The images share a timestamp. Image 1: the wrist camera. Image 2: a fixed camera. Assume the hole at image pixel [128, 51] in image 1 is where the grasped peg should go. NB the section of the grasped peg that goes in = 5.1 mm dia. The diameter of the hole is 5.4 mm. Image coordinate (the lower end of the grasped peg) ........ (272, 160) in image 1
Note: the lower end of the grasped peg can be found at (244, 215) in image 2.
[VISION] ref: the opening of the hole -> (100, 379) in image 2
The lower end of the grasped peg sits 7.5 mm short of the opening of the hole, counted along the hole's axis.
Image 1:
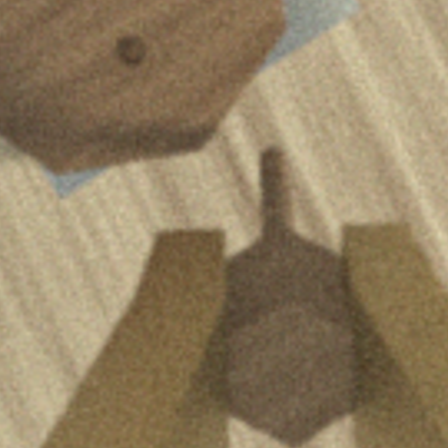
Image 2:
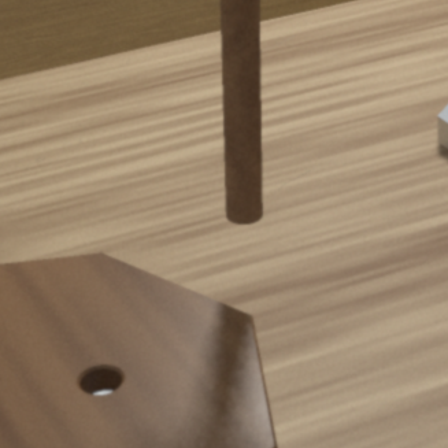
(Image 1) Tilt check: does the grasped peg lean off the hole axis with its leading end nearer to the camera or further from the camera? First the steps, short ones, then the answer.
Leading end at (272, 160)
50 mm back along its center line: (287, 333)
If it were straight, that would be at (283, 317)
The difference has a component of 15.9 px further from the camera
At about 7.78 px/mm, that's 15.9 / 7.78 = 2.0 mm
Its rear end leans asin(2.0 / 50) = 2° that way, so its leading end points nearer to the camera
Answer: nearer
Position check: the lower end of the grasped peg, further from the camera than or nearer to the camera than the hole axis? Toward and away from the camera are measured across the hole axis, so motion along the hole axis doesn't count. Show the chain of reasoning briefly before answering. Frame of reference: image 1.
Image 1: leading end at (272, 160), hole at (128, 51)
Image 2: leading end at (244, 215), hole at (100, 379)
Let g be the gap along the axis, d the offset away from image 1's camera, and s the offset to the right in image 1
s ≈ 28.4 mm
In image 1 it looks 9.3 mm out along the axis: 0.31 g + 0.93 d - 0.21 s = 9.3
In image 2 it looks 19.4 mm out along the axis: 0.8 g - 0.2 d + 0.57 s = 19.4
Solving: g = 7.5 mm, d = 13.9 mm
Answer: further
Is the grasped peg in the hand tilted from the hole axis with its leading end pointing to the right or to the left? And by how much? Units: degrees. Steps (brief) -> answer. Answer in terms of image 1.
Leading end at (272, 160)
50 mm back along its center line: (287, 333)
If it were straight, that would be at (283, 317)
The difference has a component of 5.7 px to the right
At about 7.56 px/mm, that's 5.7 / 7.56 = 0.8 mm
Its rear end leans asin(0.8 / 50) = 1° that way, so its leading end points to the left
Answer: 1° left
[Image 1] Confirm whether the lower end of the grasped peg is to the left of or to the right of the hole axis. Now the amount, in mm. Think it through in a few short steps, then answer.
Leading end at (272, 160), hole at (128, 51)
Gap along the axis ≈ 7.5 mm
Pushed straight in, it lands at (271, 144)
Its miss has a component of 152.1 px to the right
Scale that way ≈ 5.35 px/mm
Offset = 152.1 / 5.35 = 28.4 mm
Answer: 28.4 mm right
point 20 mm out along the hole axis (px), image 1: (116, 88)
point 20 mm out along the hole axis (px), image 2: (83, 246)
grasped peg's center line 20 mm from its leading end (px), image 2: (241, 86)
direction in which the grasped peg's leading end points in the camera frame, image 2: [0.00, 0.88, 0.48]
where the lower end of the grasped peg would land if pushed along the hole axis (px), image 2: (247, 260)
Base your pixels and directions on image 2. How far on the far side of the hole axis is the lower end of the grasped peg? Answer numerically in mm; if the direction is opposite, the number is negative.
+23.8
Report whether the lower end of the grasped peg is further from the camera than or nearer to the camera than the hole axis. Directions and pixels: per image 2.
further
